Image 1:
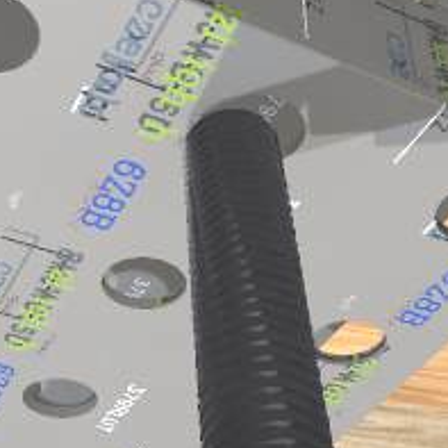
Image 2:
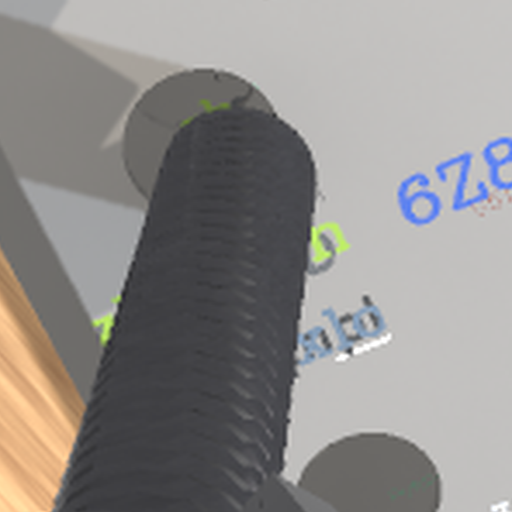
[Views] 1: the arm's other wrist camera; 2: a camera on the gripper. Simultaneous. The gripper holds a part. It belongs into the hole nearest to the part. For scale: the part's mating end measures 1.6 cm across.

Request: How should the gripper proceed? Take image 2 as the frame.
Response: Swing the part's rear end 10° to the right and 4° nearer to the camera, pivoting on its tip. Shift the part 0.32 cm to the left and 0.28 cm nearer to the camera. Then slide it straight in.
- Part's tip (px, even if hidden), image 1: (230, 147)
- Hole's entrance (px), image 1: (256, 131)
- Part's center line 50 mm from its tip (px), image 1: (257, 370)
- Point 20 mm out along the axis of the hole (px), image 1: (259, 223)
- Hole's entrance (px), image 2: (202, 145)
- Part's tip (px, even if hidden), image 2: (240, 175)
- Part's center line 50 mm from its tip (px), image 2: (177, 462)
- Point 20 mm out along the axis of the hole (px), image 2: (213, 216)
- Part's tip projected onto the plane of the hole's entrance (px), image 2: (237, 165)
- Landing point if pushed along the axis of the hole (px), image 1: (230, 133)
